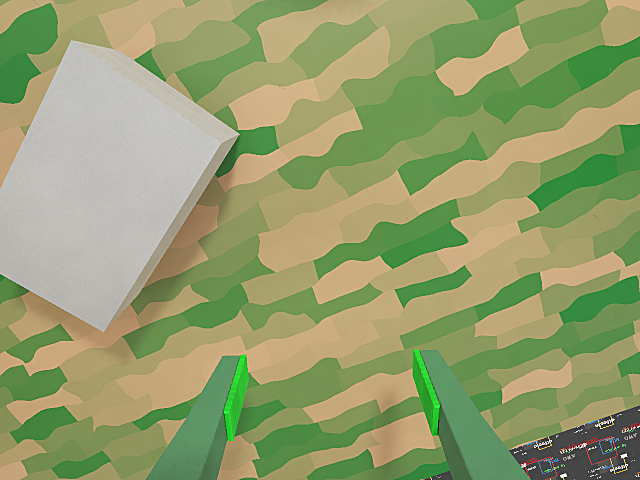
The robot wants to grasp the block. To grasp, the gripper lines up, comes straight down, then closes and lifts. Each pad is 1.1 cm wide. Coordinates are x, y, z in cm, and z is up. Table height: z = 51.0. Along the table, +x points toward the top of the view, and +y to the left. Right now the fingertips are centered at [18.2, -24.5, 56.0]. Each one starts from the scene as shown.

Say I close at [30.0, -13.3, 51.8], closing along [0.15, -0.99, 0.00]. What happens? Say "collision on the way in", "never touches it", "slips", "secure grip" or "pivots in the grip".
never touches it

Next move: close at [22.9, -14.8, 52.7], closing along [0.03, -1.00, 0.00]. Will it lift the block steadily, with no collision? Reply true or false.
false
